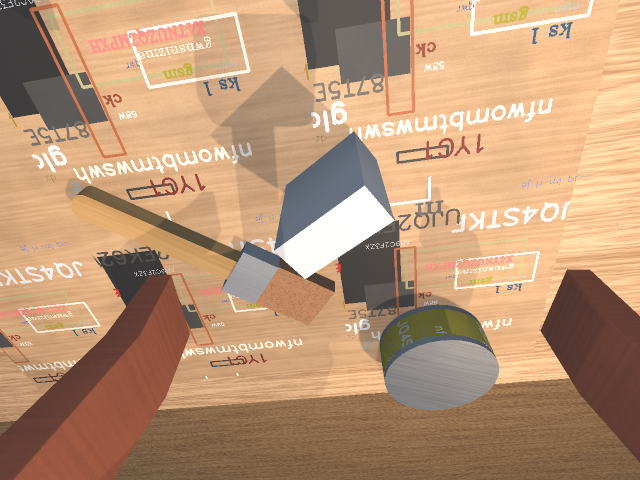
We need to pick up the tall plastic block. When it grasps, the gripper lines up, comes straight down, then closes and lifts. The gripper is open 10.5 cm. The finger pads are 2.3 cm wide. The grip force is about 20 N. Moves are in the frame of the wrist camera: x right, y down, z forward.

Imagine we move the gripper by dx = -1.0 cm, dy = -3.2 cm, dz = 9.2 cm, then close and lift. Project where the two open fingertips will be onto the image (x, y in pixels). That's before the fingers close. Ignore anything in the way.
[226, 215] and [426, 211]

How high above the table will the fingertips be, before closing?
4.2 cm

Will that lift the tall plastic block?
Yes

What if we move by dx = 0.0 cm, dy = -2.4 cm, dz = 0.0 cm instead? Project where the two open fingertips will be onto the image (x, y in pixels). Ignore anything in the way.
[181, 222] and [552, 215]

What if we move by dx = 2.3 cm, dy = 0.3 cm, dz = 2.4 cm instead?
[272, 301] and [576, 298]
